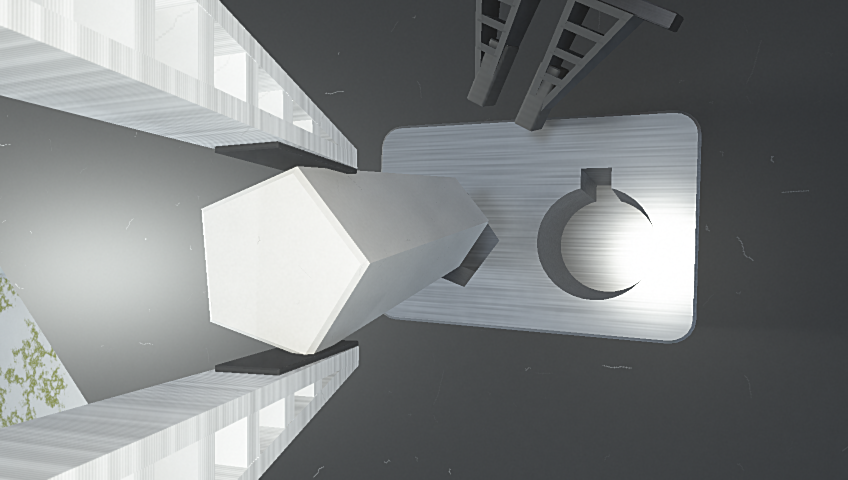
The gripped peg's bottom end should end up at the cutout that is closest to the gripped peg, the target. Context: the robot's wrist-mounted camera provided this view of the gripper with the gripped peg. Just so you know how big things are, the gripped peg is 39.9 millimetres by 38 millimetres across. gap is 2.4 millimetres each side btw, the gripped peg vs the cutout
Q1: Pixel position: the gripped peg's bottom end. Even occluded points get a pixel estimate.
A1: (443, 222)

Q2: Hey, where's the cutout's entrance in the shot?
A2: (451, 239)

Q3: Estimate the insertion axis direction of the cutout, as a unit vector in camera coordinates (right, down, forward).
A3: [0.39, 0.02, 0.92]

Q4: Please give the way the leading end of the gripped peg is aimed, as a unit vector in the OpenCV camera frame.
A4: [0.28, -0.09, 0.95]

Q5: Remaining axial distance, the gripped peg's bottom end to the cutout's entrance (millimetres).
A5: 19.1 mm

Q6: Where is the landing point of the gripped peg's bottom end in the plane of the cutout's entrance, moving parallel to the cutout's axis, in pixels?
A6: (457, 224)

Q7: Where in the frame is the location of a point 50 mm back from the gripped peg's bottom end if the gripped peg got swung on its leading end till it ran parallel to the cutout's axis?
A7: (396, 215)

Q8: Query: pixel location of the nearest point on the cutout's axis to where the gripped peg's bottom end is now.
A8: (437, 238)

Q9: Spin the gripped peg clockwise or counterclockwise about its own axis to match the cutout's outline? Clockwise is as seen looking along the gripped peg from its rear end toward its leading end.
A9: Clockwise

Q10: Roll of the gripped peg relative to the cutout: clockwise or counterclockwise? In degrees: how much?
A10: Counterclockwise, 3°

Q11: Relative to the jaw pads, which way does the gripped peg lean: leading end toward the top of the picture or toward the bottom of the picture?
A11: Up

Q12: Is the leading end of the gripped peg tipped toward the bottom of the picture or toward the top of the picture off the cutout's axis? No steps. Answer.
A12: Up

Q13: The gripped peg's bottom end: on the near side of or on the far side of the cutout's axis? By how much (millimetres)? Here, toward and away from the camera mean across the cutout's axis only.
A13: Near side, 2.3 mm

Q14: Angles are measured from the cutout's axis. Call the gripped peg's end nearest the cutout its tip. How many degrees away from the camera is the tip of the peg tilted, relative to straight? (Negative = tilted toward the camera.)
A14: 7°

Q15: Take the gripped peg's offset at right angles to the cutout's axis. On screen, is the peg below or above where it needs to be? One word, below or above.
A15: above

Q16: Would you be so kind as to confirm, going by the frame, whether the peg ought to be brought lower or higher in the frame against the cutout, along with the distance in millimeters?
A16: Lower, 7.4 mm
